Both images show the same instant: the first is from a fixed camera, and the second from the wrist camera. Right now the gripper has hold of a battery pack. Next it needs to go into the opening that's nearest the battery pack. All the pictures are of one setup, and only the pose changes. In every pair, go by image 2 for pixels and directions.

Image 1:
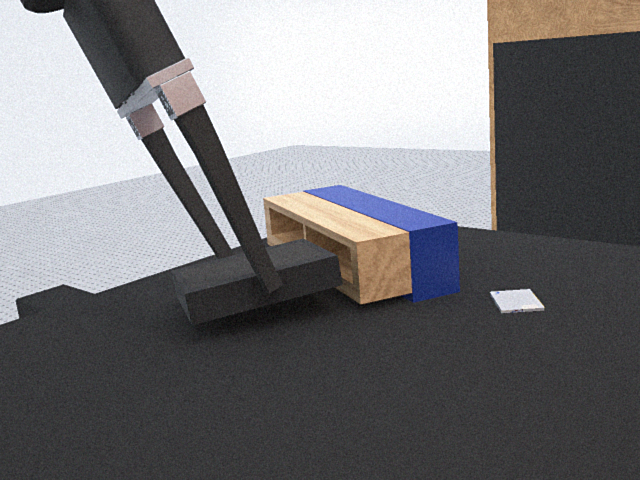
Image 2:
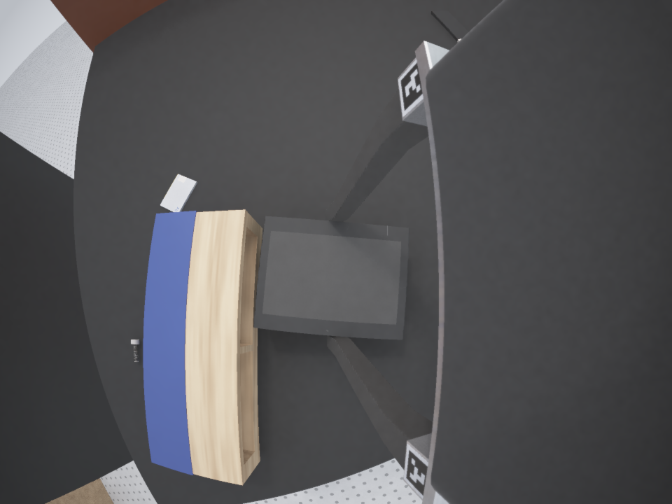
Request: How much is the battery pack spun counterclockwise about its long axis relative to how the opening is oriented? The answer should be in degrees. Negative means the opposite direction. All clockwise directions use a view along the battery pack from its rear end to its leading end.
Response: 4.3
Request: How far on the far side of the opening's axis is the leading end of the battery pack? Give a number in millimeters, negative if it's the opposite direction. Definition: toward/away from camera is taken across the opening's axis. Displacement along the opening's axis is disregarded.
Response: 2.4
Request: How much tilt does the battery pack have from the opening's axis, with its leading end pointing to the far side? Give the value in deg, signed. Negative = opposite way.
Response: -3.9
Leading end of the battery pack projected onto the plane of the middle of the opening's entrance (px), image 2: (250, 272)
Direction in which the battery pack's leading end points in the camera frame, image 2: [-1.00, -0.08, -0.01]
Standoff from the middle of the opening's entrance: 7.8 mm

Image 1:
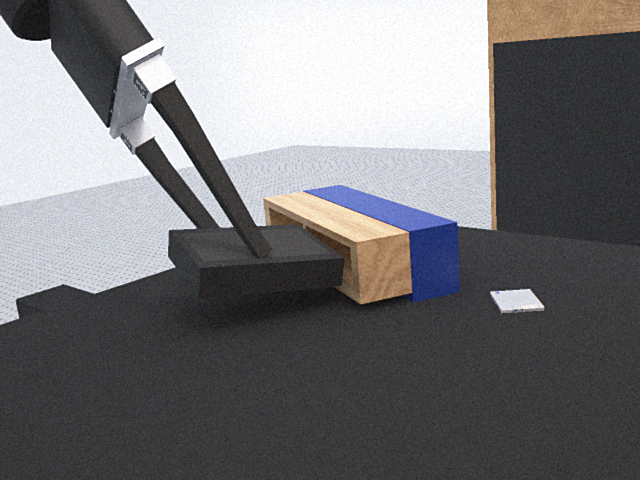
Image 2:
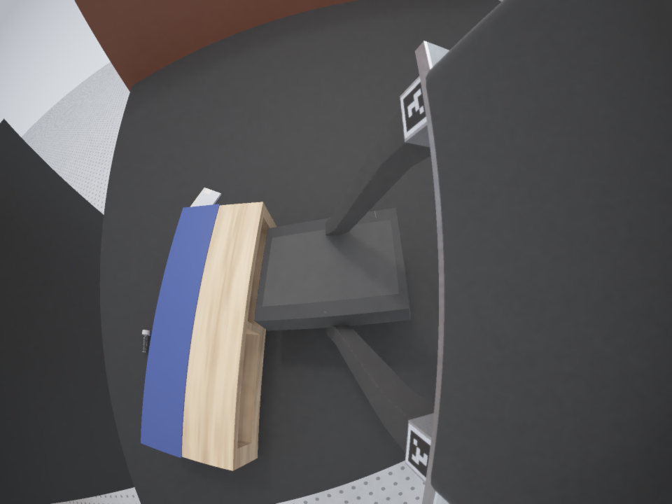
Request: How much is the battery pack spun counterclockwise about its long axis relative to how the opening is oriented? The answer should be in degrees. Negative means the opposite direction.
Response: -7.0
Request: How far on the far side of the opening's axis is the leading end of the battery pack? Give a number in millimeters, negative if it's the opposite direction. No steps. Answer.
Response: -0.8
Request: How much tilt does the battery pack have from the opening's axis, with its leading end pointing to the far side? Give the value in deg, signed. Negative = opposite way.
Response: 6.1
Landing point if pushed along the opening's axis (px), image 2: (260, 277)
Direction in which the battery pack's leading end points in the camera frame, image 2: [-0.97, 0.13, 0.22]
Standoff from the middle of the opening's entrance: 4.2 mm

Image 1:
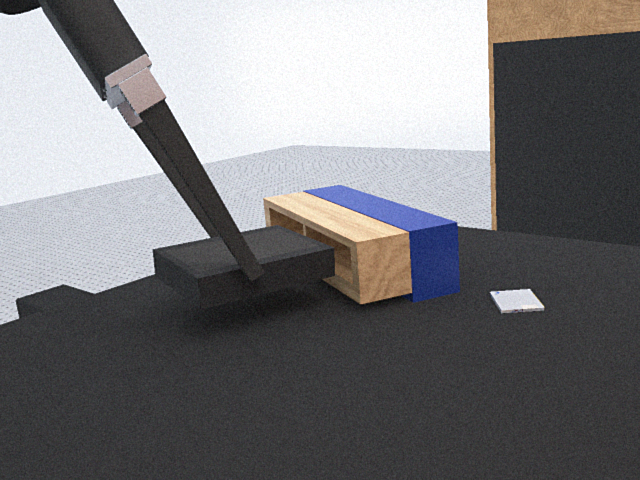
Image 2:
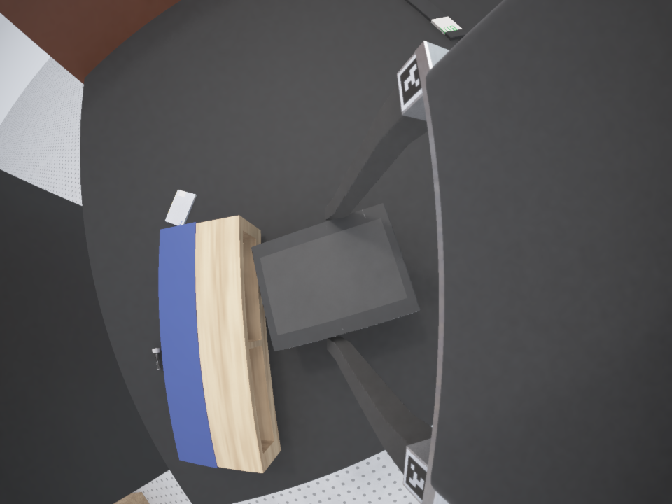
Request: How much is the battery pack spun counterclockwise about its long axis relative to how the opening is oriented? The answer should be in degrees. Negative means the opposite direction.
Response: -2.9
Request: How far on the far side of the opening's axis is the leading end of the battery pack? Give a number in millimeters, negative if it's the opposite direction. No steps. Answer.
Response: -3.4
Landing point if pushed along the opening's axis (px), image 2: (250, 300)
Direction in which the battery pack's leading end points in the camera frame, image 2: [-0.95, 0.30, 0.10]
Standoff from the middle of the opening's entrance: 11.3 mm

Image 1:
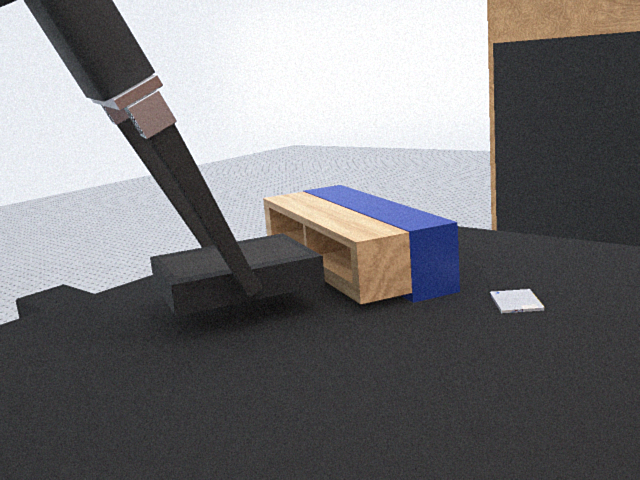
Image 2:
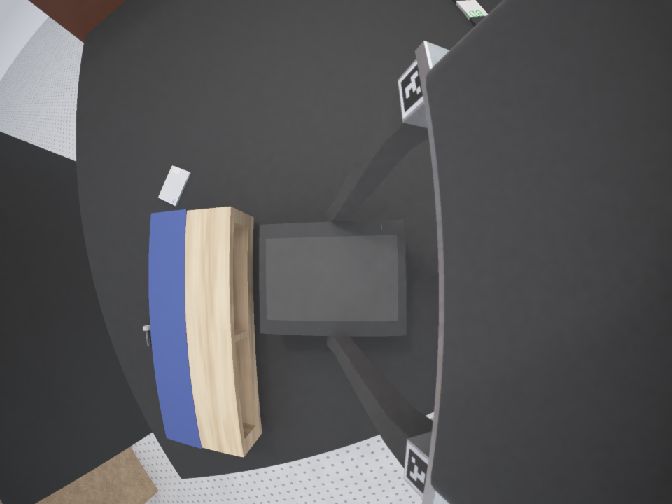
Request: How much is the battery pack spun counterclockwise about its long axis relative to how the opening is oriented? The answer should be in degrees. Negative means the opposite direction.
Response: 0.0
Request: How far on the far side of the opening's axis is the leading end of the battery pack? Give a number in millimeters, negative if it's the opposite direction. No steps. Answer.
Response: 0.0
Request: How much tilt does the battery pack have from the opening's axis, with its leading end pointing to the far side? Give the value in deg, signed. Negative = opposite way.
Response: 0.0
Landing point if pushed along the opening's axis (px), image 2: (240, 278)
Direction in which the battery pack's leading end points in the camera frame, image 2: [-0.99, 0.02, 0.12]
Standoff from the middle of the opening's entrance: 16.7 mm

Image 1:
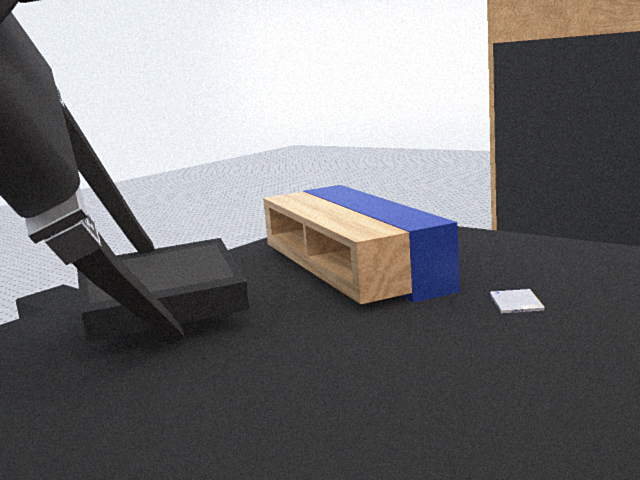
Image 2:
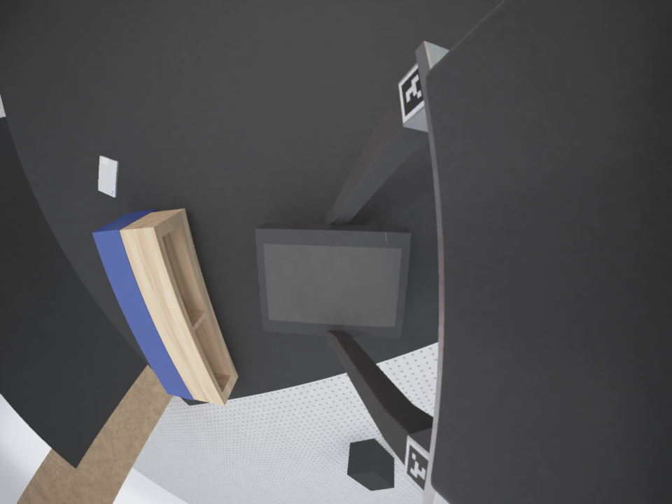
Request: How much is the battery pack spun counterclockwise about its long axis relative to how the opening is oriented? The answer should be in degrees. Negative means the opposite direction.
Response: -9.2
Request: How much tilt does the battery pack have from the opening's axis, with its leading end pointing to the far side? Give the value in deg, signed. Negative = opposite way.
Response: -2.5
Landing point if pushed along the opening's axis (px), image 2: (185, 276)
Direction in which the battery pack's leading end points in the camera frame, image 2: [-1.00, -0.04, 0.09]
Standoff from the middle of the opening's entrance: 62.0 mm

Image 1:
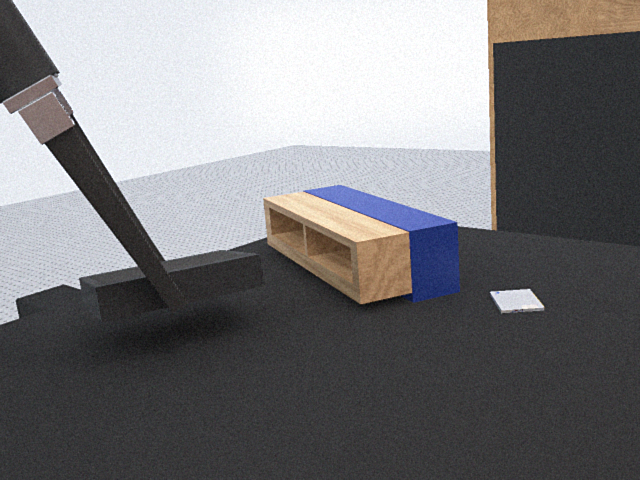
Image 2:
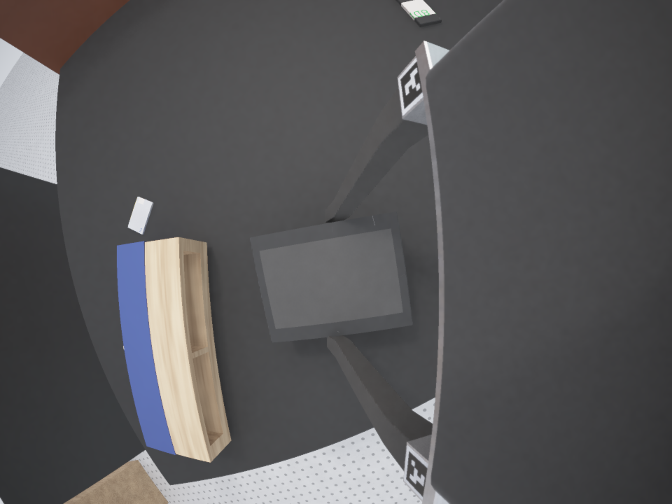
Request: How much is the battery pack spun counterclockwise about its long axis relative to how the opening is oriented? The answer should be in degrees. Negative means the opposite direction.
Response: 9.7
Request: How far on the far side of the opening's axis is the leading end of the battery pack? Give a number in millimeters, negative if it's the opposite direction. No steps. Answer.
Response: -4.0
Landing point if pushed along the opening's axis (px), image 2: (191, 292)
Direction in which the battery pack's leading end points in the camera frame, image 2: [-0.98, 0.16, 0.12]
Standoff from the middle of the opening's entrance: 58.2 mm
